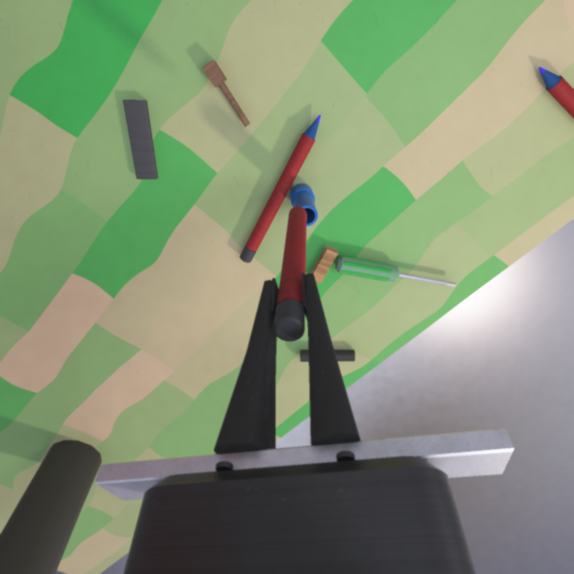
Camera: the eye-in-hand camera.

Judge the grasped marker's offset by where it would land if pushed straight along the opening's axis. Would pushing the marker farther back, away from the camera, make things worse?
No
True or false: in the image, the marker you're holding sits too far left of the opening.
True
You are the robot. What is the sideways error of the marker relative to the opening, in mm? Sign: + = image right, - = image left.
-4 mm
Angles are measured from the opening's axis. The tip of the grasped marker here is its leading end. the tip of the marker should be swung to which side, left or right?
left
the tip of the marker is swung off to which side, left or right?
right
